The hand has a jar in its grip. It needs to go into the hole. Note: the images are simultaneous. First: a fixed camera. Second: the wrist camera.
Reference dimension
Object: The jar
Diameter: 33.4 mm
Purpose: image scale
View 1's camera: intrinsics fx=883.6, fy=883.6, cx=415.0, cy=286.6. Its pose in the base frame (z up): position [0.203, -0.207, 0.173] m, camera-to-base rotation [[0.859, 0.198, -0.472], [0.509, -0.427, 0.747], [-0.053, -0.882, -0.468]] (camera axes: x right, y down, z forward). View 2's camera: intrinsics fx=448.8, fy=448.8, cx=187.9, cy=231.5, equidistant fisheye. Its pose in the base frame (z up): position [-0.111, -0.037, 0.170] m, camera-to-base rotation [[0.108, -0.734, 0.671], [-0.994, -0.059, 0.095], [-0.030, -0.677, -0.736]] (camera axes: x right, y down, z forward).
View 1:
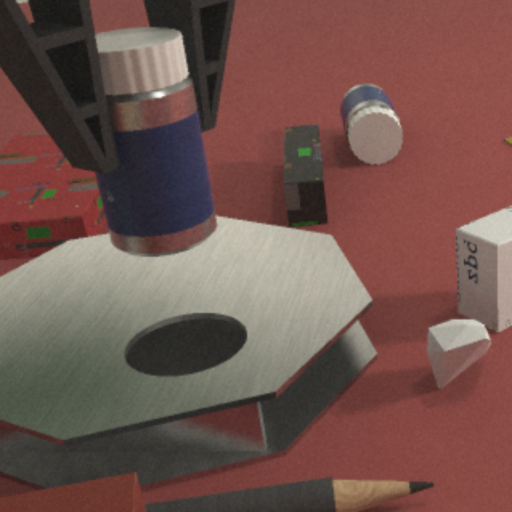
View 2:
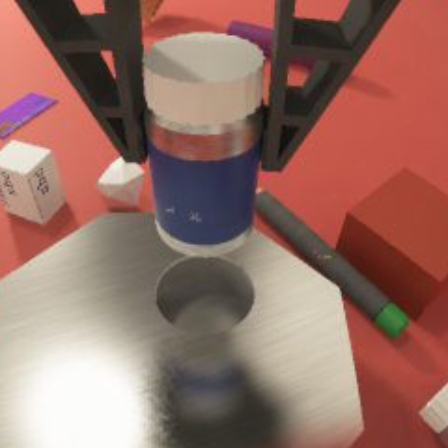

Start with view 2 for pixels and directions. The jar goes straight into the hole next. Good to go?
Yes. It's lined up and straight, so guide it straight in.
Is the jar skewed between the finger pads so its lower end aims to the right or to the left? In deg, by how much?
0 degrees
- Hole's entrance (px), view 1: [186, 342]
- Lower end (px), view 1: [165, 236]
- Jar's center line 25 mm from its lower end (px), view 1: [150, 163]
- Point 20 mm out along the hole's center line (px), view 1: [176, 291]
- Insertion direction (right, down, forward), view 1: [0.05, 0.88, 0.47]
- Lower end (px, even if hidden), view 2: [204, 223]
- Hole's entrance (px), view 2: [204, 291]
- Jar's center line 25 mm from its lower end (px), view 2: [204, 167]
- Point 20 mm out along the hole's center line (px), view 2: [204, 261]
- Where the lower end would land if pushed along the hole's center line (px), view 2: [204, 290]
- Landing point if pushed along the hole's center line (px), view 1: [187, 342]
